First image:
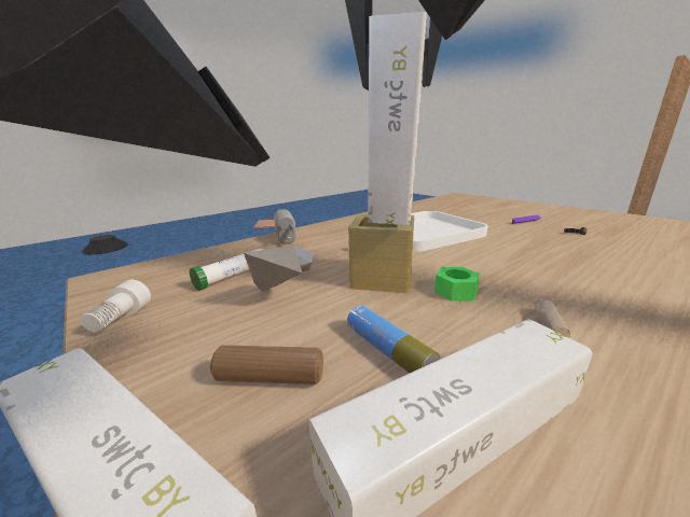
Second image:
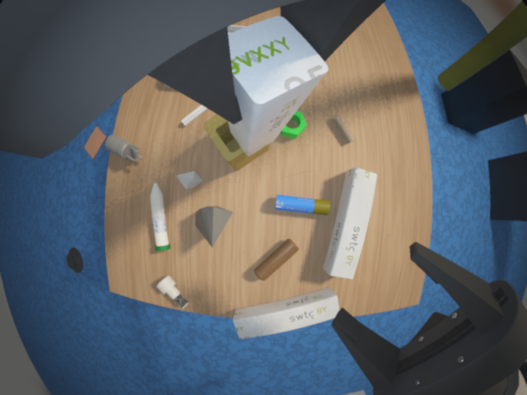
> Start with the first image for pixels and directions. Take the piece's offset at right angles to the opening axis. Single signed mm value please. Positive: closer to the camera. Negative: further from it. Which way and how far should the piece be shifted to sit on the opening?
-15.9
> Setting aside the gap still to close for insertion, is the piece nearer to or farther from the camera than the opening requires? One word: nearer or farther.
nearer
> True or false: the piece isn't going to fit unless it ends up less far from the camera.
False
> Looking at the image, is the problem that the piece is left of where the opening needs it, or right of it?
It's right of it.
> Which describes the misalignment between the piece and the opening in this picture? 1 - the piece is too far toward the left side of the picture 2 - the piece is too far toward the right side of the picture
2
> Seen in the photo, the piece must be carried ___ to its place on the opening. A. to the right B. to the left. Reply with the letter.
B
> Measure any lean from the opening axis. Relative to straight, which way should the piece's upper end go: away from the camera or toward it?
Its upper end should go away from the camera.
